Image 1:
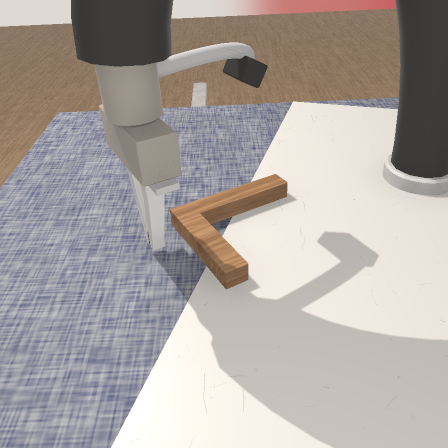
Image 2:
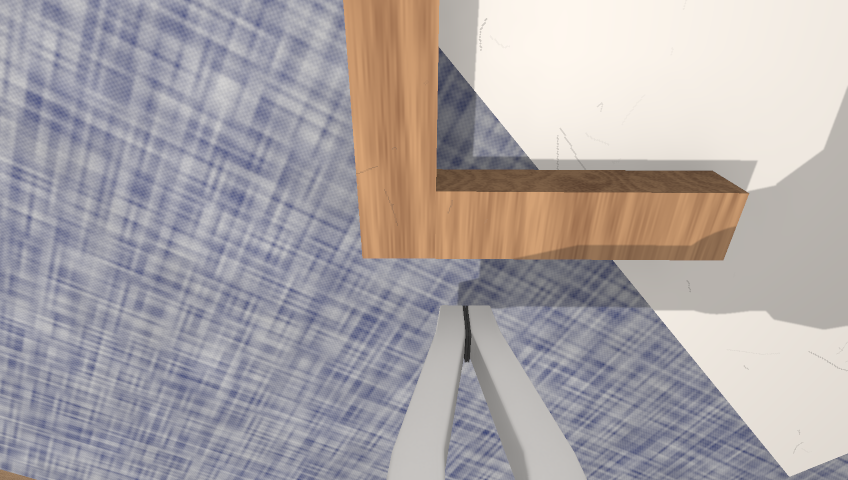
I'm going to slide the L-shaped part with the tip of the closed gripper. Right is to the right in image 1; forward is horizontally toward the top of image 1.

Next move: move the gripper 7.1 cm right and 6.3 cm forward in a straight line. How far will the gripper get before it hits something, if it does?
About 2.8 cm
